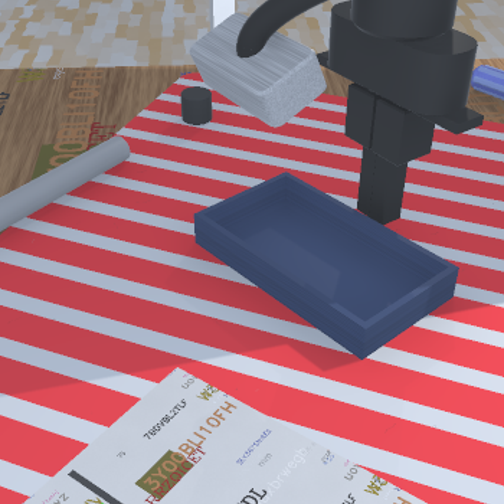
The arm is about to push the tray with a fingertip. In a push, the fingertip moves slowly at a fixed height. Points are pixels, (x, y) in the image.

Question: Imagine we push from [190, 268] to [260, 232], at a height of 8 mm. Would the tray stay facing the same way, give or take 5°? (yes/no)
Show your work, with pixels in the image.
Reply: In the image, it goes mostly right.
The center of mass is at [319, 259].
The push's line passes above the center of mass.
Pushing right, above the center of mass, turns it clockwise.
Answer: no
